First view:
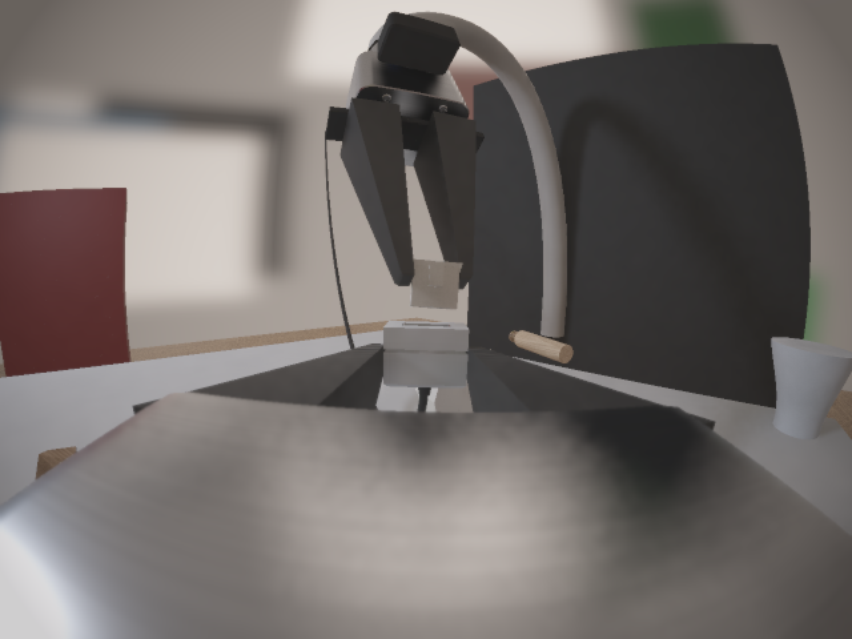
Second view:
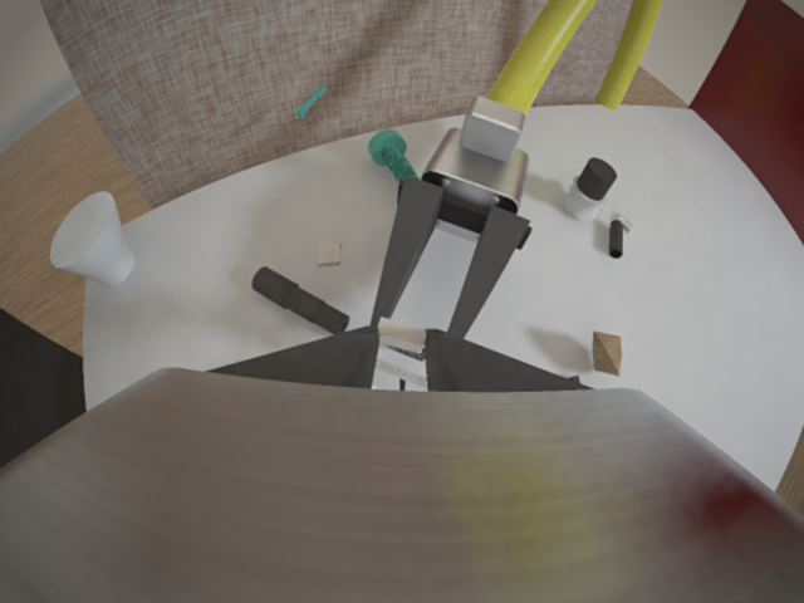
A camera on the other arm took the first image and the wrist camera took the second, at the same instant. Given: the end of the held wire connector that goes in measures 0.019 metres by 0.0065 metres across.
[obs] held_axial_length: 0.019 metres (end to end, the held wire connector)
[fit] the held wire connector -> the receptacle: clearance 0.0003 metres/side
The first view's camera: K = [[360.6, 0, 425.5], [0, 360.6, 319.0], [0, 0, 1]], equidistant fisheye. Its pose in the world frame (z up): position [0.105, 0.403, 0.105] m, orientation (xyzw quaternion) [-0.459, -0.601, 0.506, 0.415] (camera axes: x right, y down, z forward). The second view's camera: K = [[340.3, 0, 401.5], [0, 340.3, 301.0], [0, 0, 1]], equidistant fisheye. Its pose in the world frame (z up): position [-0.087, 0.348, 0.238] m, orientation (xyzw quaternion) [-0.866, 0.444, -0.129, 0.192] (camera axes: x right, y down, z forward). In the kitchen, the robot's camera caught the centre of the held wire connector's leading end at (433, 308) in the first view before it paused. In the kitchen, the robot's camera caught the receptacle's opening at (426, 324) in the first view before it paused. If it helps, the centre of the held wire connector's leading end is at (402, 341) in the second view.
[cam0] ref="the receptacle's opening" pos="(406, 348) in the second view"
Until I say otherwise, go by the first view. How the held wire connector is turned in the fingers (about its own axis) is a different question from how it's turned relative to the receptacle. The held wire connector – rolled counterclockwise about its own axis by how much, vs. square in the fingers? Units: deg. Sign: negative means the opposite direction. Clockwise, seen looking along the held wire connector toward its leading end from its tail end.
-15

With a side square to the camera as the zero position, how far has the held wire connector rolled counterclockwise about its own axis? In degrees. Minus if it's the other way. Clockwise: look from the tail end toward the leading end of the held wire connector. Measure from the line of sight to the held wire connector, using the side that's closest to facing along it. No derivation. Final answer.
5

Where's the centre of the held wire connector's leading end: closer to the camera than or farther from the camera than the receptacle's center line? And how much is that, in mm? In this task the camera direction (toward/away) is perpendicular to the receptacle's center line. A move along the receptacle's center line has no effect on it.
0 mm

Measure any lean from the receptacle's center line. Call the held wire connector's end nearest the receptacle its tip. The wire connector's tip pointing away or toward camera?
toward

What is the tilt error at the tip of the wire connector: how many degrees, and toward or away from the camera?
6° toward the camera
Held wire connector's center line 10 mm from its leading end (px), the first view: (434, 283)
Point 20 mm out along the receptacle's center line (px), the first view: (427, 275)
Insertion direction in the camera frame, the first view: [-0.03, 0.99, 0.12]
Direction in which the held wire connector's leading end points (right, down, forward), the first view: [-0.07, 1.00, 0.01]
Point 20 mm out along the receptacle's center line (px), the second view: (409, 334)
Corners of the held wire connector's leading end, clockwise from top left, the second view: (385, 329), (424, 341), (420, 354), (381, 342)
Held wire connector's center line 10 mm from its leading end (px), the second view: (402, 336)
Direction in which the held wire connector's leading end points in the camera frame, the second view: [0.03, 0.35, 0.94]
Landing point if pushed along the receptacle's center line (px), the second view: (402, 346)
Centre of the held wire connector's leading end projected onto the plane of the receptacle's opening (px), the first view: (432, 325)

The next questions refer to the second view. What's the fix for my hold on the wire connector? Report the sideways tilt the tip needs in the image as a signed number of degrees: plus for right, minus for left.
-4°

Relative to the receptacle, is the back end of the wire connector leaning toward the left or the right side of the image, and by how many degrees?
Toward the left side, 4 degrees
